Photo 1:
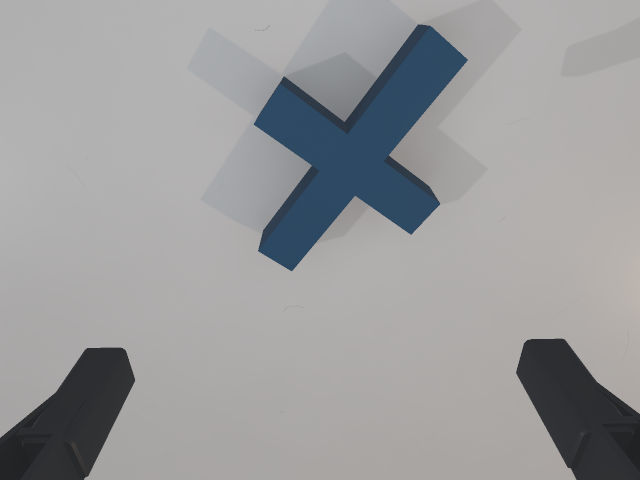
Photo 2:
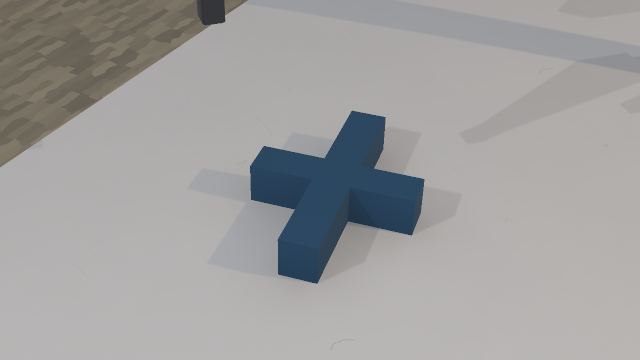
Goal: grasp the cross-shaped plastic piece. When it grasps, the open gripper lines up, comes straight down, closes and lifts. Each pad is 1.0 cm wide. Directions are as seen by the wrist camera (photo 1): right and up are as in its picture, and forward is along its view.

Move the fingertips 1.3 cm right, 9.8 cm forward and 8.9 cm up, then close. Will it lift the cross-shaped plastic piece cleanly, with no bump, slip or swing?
Yes.

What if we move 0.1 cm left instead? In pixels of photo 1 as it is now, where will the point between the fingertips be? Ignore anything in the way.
[319, 360]

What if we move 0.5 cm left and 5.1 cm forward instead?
[309, 322]
